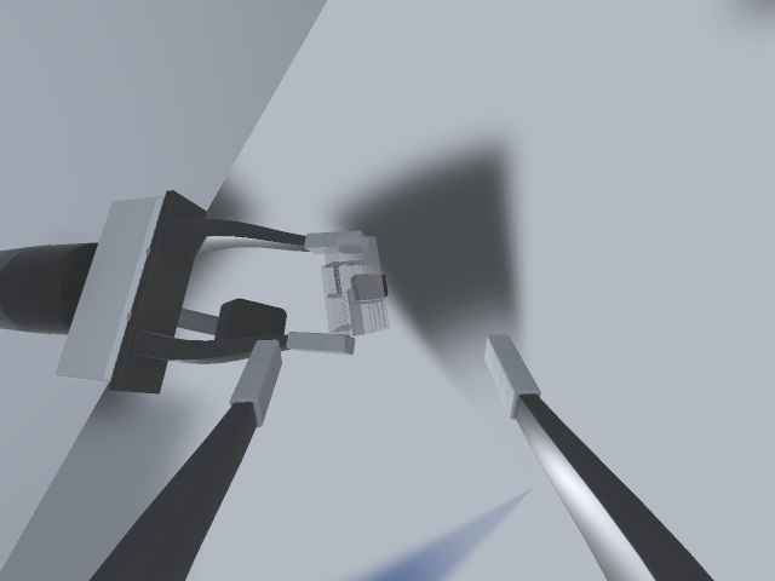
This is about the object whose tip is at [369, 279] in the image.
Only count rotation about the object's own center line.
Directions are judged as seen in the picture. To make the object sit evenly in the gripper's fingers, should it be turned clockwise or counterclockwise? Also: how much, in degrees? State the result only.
Clockwise, 17 degrees

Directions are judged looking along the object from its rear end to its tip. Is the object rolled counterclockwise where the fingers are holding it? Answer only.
No
